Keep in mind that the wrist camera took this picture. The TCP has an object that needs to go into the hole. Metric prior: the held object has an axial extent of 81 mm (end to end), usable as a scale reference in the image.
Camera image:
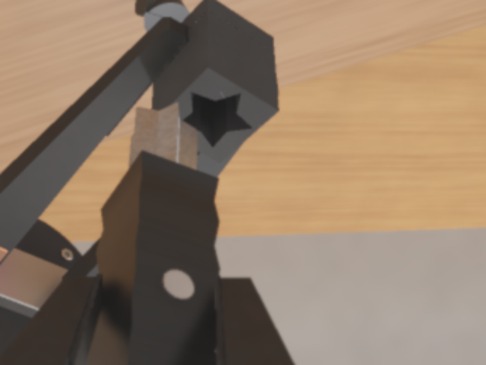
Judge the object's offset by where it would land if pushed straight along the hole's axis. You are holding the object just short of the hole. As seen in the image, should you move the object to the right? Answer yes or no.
Yes
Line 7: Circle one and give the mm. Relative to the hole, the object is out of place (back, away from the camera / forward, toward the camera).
Forward, toward the camera, 9.0 mm
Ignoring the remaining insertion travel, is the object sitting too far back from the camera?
No.
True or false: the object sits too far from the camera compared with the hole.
False
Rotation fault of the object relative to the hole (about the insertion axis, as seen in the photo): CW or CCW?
CCW
